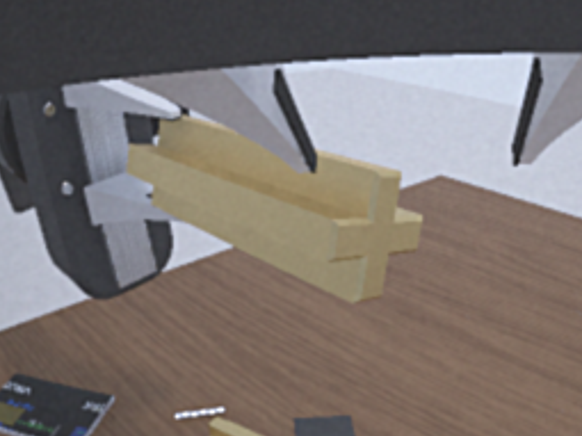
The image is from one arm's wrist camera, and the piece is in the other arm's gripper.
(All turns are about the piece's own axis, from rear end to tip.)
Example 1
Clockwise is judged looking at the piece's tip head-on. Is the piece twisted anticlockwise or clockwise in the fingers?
clockwise
